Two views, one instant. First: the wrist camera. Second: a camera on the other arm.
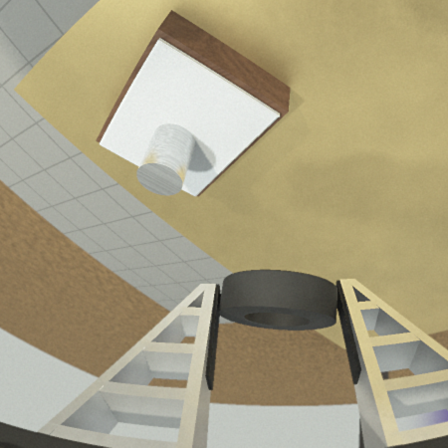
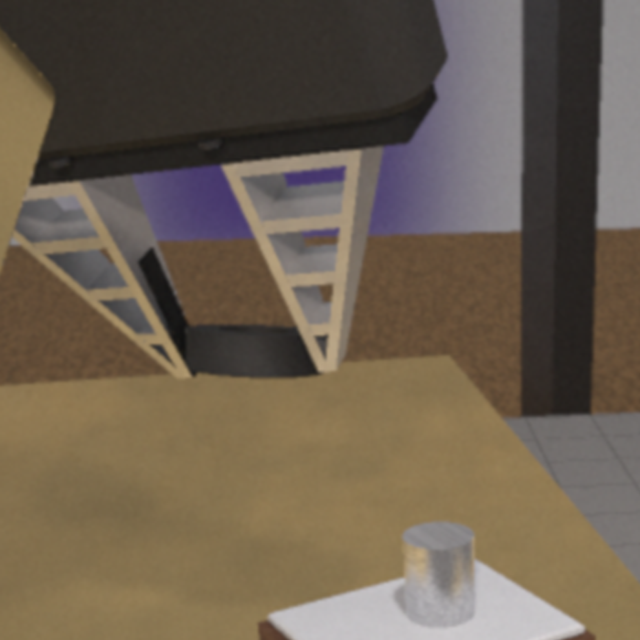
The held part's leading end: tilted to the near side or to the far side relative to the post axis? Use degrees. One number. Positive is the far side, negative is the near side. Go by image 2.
-9
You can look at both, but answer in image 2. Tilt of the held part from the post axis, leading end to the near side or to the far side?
near side
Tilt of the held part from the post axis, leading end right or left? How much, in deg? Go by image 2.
4 degrees left
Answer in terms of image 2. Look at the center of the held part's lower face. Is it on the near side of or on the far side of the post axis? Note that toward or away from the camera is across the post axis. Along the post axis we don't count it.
far side
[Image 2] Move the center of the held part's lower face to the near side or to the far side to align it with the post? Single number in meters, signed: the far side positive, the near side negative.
-0.0190
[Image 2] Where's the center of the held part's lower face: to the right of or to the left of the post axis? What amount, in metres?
0.0382 m left
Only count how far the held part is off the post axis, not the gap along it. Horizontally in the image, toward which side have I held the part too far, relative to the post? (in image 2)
The left.
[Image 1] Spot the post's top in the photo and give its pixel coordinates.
(159, 179)
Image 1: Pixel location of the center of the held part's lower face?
(280, 287)
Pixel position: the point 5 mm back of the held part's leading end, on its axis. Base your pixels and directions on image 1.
(278, 305)
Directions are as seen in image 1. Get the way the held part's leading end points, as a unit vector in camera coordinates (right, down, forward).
[0.10, -0.82, 0.56]
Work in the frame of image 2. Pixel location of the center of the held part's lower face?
(256, 370)
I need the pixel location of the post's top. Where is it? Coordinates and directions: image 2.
(438, 535)
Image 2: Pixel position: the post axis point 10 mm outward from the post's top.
(437, 493)
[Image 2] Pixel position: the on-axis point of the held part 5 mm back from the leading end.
(256, 347)
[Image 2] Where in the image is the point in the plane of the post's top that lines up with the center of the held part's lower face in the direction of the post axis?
(270, 513)
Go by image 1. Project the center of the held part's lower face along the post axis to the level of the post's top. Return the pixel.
(288, 189)
